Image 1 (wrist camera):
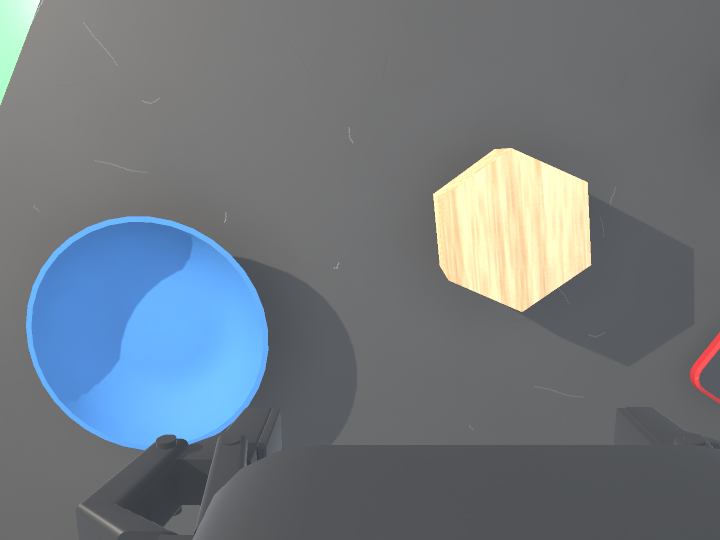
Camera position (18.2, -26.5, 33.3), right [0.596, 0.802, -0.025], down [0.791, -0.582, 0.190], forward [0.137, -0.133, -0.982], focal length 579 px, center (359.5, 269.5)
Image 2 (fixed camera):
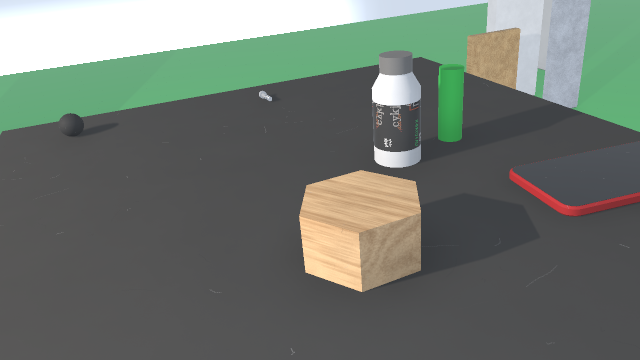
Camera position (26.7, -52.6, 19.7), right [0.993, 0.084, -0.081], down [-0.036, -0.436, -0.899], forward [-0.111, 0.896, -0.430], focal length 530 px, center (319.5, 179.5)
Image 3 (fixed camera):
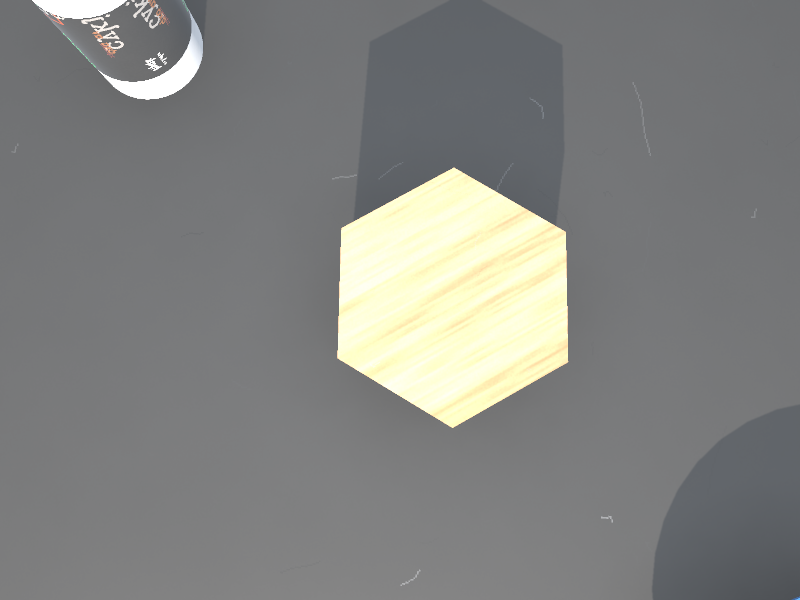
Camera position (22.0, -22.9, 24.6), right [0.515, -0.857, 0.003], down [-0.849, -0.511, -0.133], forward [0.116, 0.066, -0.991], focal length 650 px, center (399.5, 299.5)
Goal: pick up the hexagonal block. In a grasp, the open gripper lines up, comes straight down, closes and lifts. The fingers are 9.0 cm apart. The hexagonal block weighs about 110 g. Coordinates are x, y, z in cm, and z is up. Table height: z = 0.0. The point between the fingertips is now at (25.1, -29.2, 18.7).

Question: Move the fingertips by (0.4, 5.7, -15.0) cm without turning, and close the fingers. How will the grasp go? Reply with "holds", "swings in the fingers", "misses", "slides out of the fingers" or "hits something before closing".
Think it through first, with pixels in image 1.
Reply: Open fingertips: (419, 239) and (595, 238)
Their height above the table: 3.7 cm
Way in: clear.
The fingers overlap it by 0.4 cm from their tips.
Width at the pads: 7.3 cm
Once gripped, the pads press on it about 5° from head-on.
Weight: about 110 g
Center of mass: (507, 227), 0.4 cm horizontally from the middle of where it's gripped
The pads can hold that.
Answer: holds

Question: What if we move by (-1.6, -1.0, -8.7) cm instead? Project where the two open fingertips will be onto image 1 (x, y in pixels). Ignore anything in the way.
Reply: (272, 318) and (488, 316)

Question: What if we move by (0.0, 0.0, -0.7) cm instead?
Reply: (285, 416) and (604, 416)

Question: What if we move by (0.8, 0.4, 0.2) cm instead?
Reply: (310, 443) and (645, 443)

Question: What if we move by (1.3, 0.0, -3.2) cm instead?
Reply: (321, 411) and (595, 410)
